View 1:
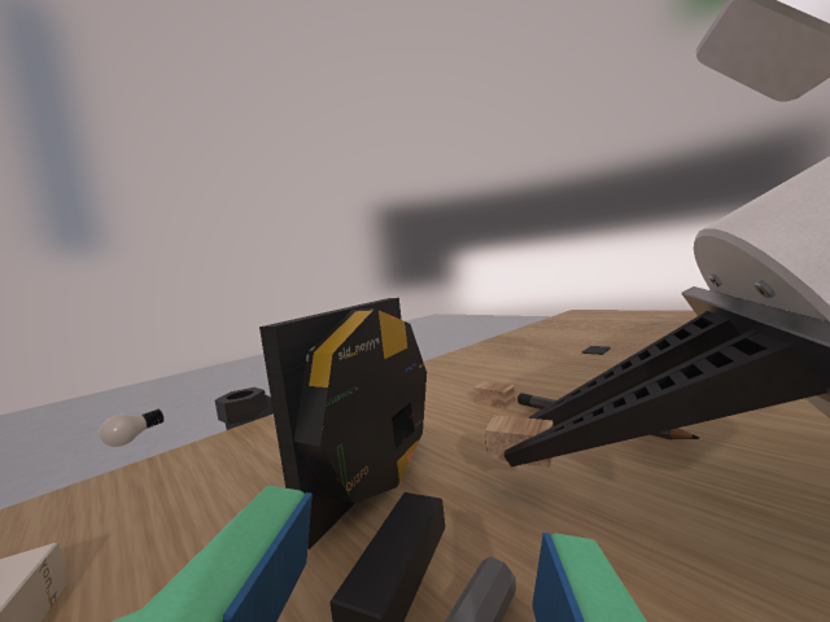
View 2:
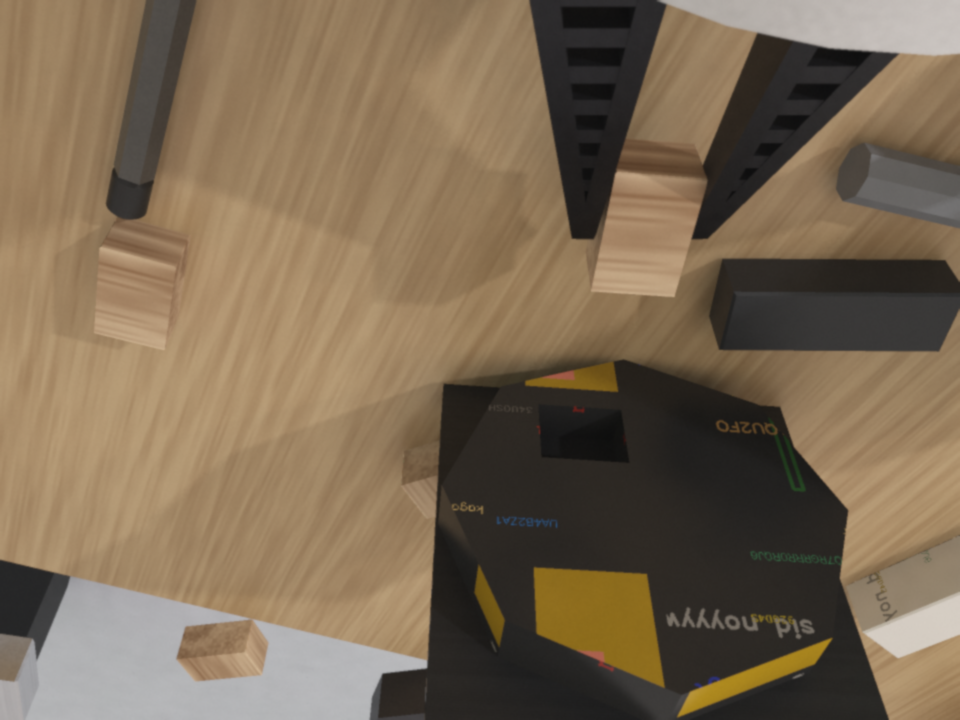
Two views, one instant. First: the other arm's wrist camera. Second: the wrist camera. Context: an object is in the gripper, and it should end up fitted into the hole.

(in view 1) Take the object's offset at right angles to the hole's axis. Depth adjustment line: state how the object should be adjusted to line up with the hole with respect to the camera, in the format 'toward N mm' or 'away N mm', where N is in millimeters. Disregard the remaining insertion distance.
away 1 mm
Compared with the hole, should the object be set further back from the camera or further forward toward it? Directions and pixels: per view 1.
Further back
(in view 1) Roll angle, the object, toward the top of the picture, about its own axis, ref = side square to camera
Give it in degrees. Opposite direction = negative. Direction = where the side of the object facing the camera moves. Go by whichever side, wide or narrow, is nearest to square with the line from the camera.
-28
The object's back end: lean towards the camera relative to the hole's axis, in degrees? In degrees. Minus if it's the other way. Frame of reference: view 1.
0
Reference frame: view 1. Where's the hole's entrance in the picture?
(403, 424)
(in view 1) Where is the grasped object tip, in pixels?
(490, 435)
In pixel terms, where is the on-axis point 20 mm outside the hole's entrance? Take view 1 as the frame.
(440, 429)
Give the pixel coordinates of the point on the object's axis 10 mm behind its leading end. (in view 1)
(514, 438)
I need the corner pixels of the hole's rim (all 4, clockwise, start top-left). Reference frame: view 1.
(391, 417), (411, 402), (414, 431), (395, 449)
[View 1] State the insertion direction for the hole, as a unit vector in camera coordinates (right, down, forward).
[-0.88, 0.04, 0.48]
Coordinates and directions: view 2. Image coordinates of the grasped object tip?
(628, 274)
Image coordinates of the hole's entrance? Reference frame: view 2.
(582, 432)
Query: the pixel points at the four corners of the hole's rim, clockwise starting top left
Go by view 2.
(538, 404), (621, 409), (629, 462), (541, 457)
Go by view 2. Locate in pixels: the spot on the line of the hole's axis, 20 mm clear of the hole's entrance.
(598, 366)
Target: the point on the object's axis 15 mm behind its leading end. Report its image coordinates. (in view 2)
(645, 206)
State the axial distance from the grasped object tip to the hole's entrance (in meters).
0.044 m
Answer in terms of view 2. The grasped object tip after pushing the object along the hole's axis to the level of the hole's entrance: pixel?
(587, 436)
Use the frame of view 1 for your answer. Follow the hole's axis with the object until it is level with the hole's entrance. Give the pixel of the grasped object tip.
(402, 424)
